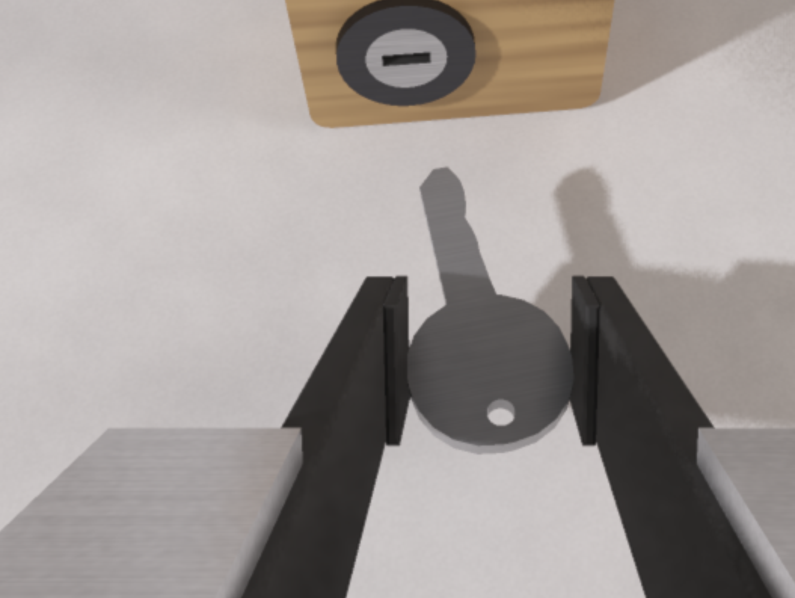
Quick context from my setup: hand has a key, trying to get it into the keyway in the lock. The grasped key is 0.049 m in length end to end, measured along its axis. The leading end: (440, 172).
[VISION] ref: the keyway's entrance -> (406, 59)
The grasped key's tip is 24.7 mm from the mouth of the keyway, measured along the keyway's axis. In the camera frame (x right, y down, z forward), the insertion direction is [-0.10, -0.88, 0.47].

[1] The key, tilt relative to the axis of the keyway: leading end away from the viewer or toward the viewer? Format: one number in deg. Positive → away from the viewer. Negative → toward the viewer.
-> -1
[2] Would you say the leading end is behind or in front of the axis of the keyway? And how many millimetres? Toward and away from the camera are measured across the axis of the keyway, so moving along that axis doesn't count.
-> Behind, 0.2 mm
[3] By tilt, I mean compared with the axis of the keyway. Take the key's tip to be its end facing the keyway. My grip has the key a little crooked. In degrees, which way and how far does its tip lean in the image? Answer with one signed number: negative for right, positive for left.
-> 7°
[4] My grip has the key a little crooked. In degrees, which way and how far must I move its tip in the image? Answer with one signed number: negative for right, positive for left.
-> -7°
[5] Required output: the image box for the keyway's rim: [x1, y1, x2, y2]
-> [381, 51, 431, 66]
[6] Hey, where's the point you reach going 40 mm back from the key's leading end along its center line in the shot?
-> (494, 392)
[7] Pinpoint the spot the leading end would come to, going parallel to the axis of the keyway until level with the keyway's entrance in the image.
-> (429, 57)
